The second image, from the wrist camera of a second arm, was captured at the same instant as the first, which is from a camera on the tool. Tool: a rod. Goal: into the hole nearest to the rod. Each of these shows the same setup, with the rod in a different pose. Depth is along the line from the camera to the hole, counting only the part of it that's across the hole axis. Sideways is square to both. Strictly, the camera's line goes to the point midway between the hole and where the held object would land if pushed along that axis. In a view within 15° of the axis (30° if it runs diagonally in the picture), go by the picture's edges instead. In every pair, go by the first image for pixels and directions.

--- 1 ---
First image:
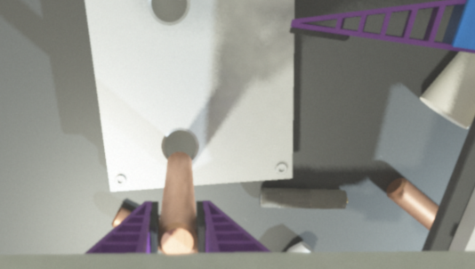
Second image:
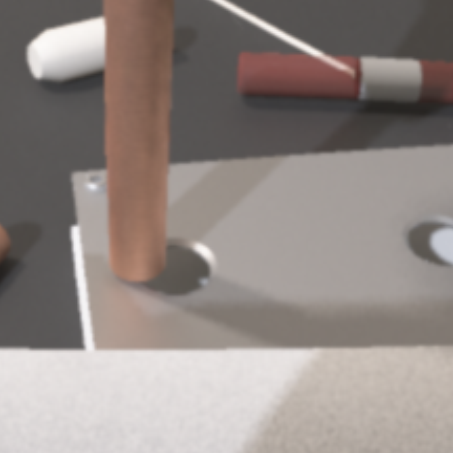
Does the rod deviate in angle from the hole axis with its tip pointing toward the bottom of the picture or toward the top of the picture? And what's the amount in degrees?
0°
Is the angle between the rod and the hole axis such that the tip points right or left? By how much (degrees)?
right, 1°
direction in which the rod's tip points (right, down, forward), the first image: [0.01, -0.35, 0.94]

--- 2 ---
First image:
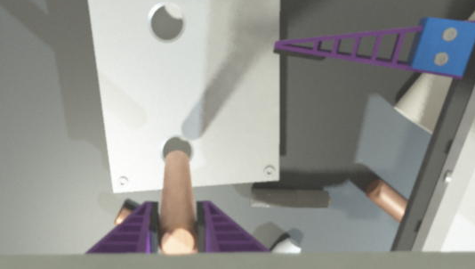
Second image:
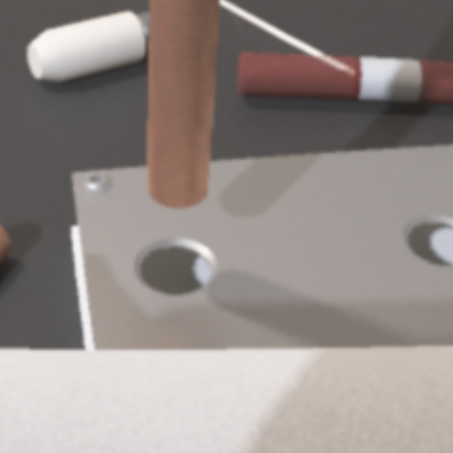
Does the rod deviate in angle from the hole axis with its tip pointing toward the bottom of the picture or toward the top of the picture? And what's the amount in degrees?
0°
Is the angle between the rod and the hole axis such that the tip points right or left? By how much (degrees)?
0°
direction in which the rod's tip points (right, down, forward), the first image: [0.00, -0.36, 0.93]

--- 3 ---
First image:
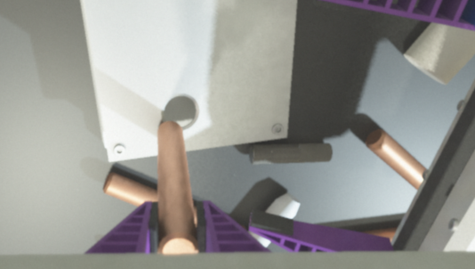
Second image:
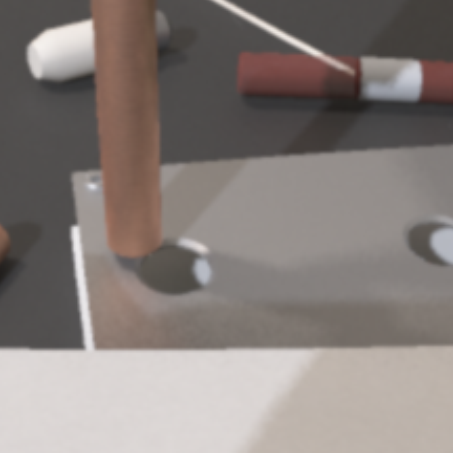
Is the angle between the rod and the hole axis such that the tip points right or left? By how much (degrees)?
right, 8°
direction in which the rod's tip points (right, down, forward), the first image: [-0.04, -0.54, 0.84]

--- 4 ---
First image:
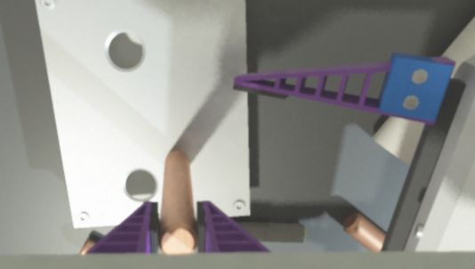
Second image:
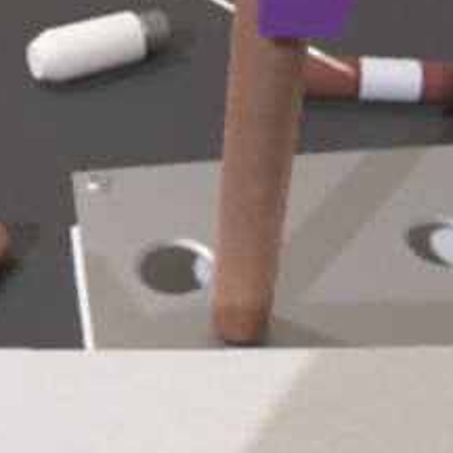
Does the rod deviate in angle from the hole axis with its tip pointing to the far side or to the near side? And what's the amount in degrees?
0°
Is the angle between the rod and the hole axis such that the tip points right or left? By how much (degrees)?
0°
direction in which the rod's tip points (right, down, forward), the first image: [0.00, -0.36, 0.93]

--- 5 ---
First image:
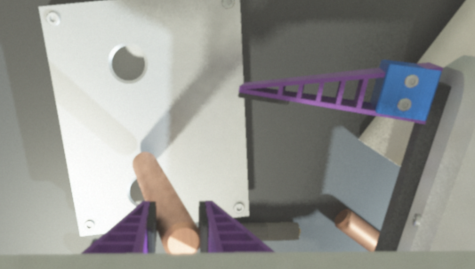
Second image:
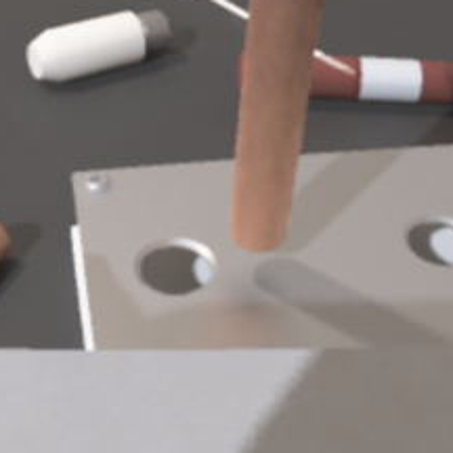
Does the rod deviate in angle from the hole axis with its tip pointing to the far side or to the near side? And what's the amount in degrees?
near side, 1°
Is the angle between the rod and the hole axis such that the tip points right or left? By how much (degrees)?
left, 7°
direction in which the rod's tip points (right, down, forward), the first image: [-0.20, -0.35, 0.92]

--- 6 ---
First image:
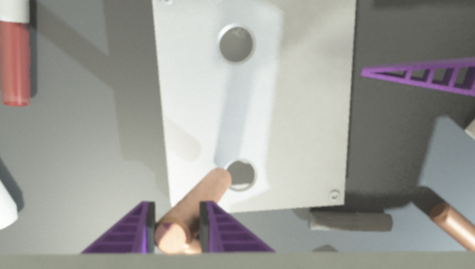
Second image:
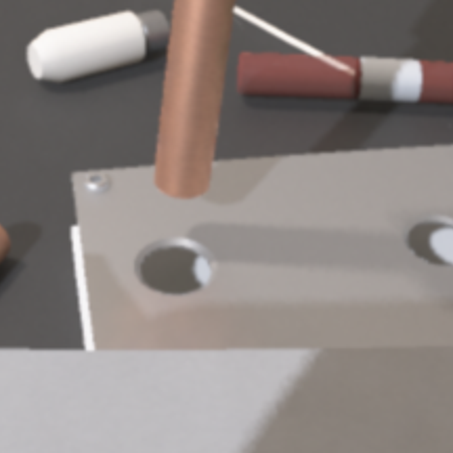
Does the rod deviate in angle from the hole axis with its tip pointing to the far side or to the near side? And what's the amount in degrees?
far side, 11°
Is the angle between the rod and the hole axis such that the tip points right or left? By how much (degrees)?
right, 12°
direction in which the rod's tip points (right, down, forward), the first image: [0.25, -0.24, 0.94]
